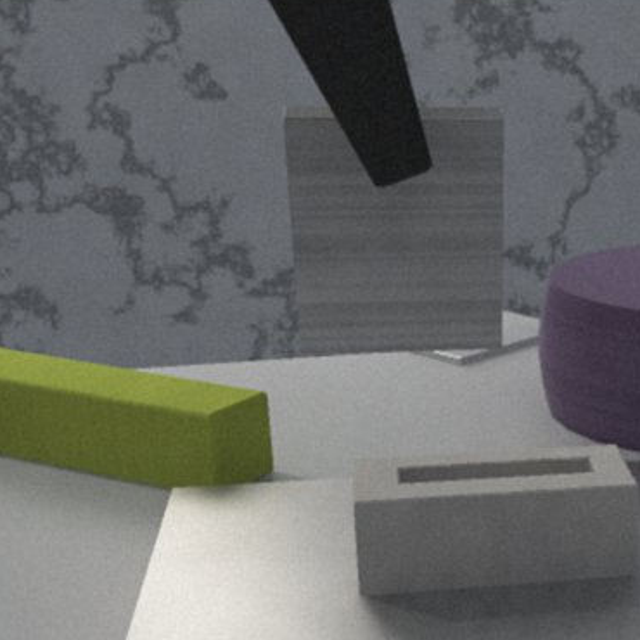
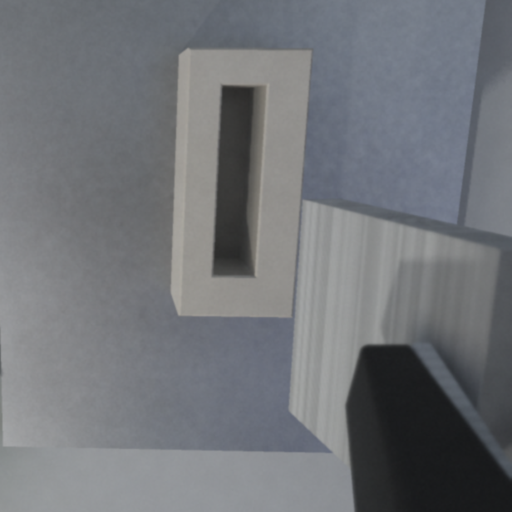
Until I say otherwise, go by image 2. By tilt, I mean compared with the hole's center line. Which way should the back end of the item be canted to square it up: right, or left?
It should be canted left.

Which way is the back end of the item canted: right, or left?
It's canted right.

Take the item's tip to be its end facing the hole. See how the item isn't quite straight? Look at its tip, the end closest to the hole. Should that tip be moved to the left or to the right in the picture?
Right

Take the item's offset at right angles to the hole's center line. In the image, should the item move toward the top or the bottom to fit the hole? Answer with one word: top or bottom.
top

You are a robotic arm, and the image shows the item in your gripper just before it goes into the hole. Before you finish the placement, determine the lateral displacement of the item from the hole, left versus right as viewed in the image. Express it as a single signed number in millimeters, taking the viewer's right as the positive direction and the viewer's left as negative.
+8.3 mm

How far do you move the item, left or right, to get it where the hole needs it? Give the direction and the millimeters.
8.3 mm left

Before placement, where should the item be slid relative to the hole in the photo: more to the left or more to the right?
It should be slid more to the left.
